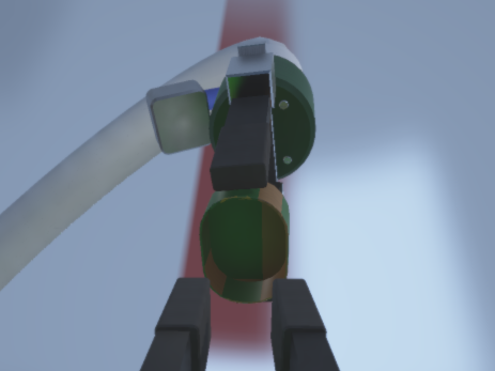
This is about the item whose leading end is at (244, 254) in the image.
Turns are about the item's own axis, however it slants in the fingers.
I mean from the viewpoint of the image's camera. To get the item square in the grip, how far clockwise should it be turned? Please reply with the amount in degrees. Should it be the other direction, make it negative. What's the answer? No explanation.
-4.4
